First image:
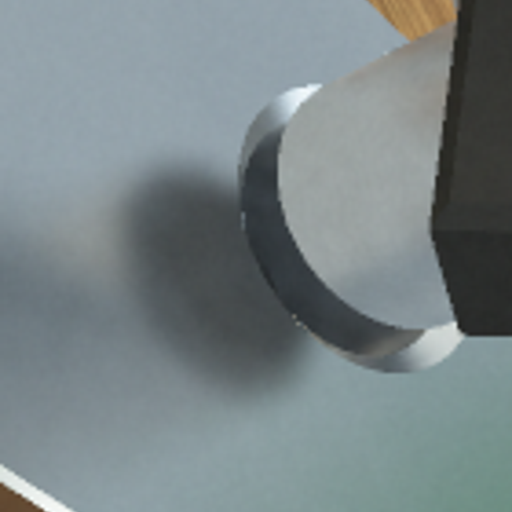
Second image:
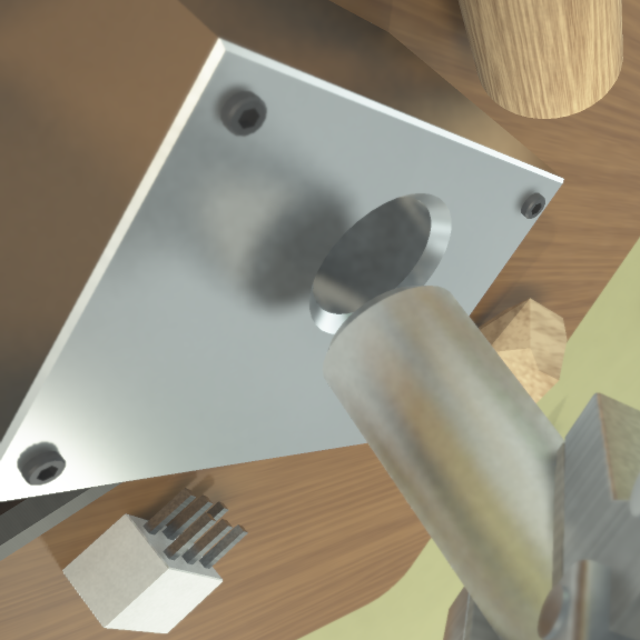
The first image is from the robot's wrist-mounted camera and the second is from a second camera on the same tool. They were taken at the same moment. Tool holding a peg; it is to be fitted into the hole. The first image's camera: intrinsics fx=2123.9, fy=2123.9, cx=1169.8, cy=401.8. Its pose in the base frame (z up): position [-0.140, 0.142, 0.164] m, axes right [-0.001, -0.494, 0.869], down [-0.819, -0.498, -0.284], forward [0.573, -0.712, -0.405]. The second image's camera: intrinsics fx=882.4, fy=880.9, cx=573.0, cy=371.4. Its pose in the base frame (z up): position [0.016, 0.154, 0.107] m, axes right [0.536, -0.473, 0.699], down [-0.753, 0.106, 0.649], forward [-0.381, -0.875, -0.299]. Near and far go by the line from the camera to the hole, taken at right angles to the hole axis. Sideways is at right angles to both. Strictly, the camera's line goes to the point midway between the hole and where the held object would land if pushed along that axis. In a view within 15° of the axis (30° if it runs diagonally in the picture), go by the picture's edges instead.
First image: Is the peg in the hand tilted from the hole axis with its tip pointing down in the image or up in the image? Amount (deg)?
0.1° up
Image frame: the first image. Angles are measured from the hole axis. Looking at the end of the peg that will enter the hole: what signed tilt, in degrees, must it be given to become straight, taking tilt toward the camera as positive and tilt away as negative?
8.2°
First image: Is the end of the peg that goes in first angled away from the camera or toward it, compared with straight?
away
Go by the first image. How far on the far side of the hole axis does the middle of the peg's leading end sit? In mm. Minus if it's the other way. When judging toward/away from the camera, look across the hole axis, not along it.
-6
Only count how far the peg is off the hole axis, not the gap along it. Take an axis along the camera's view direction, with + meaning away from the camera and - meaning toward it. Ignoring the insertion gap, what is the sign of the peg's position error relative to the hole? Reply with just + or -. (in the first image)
-
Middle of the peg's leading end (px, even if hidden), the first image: (379, 210)
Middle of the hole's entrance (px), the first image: (364, 229)
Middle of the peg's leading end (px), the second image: (383, 328)
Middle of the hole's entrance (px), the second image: (383, 266)
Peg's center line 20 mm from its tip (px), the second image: (468, 446)
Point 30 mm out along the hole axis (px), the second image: (536, 413)
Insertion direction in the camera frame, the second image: [-0.70, -0.65, 0.30]
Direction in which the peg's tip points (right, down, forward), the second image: [-0.59, -0.74, 0.33]
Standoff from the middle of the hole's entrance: 7 mm
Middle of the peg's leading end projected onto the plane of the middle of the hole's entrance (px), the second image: (347, 292)
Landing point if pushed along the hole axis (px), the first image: (309, 241)
